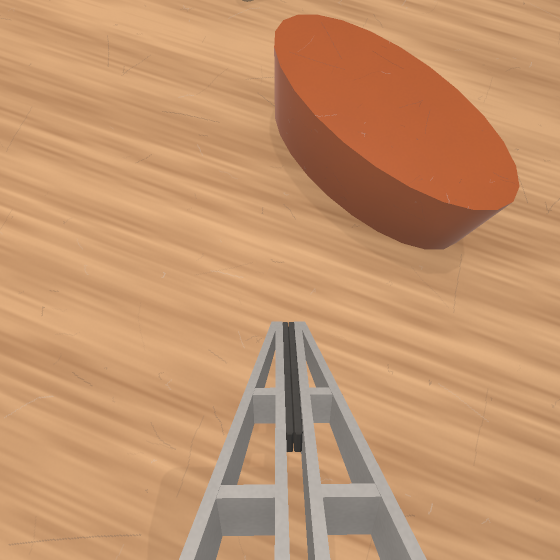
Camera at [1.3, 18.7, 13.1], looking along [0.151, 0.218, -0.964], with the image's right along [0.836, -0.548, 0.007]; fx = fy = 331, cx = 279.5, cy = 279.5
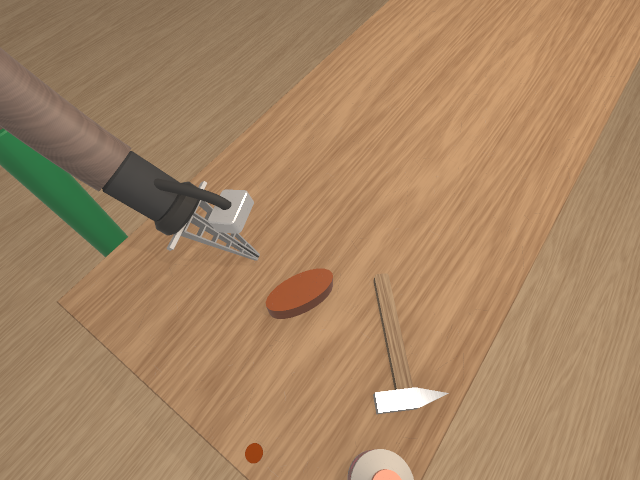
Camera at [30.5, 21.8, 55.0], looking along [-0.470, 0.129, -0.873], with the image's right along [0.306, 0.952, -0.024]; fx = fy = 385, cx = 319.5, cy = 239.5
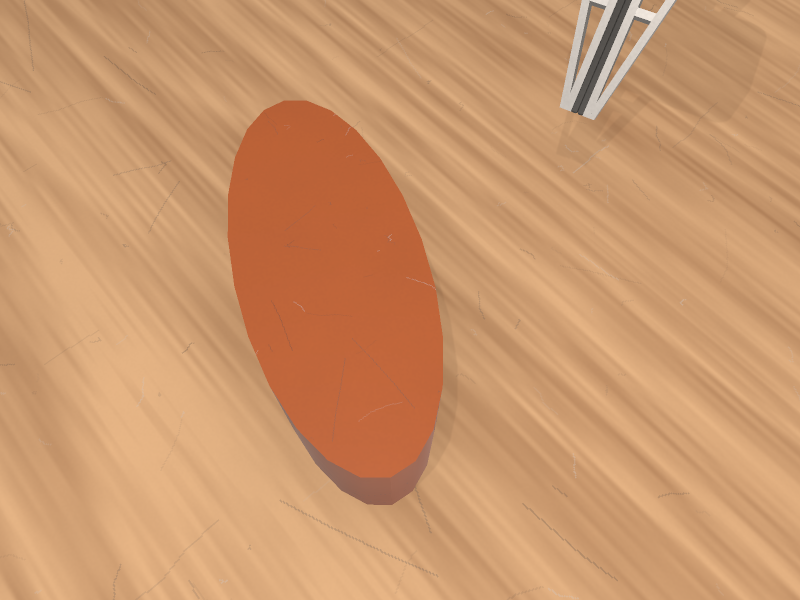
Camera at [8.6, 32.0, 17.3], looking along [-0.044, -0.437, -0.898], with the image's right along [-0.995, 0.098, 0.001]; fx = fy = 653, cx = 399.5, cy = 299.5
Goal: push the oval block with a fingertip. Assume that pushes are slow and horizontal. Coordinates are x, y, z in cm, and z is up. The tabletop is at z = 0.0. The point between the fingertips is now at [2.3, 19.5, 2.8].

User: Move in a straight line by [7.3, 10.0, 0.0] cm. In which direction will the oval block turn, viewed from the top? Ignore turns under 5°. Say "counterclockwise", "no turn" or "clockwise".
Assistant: clockwise

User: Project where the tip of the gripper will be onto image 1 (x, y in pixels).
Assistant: [302, 26]

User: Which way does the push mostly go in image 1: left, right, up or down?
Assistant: up

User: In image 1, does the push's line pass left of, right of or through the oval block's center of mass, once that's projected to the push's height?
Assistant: Left of it
